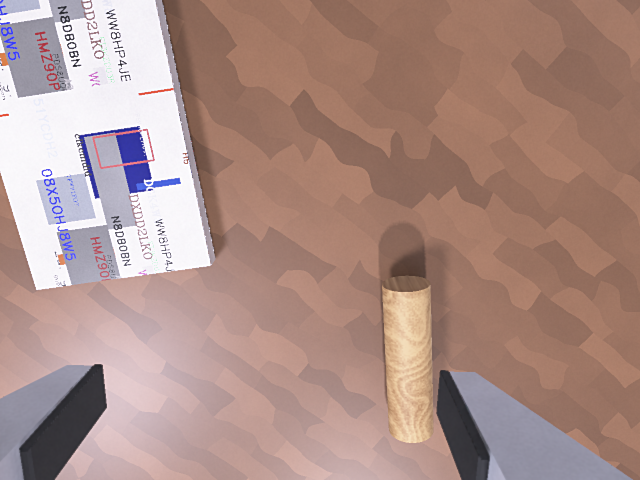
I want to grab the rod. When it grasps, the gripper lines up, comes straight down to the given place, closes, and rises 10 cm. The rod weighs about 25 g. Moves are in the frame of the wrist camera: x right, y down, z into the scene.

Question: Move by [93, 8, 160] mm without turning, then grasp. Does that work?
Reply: No.

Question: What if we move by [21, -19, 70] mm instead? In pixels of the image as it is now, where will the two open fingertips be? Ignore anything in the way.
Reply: [247, 275] and [450, 279]

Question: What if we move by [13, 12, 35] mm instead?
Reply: [203, 392] and [455, 397]

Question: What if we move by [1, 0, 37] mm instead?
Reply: [161, 348] and [409, 353]

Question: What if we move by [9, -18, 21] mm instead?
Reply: [172, 292] and [451, 297]
